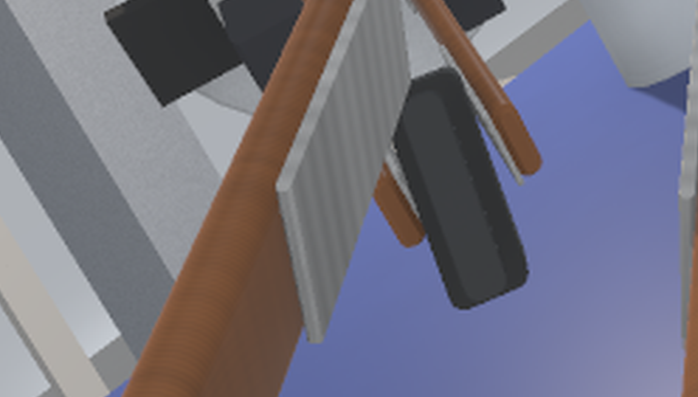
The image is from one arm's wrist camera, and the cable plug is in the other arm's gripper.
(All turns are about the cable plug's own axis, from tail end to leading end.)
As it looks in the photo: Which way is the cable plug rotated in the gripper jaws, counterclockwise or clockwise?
Clockwise
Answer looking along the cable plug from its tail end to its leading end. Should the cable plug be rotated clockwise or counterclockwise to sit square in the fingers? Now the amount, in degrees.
9° clockwise
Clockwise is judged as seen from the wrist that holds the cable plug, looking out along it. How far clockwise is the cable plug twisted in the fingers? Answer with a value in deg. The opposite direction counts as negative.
-9
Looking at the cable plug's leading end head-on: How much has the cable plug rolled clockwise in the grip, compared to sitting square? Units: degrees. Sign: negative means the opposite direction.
9
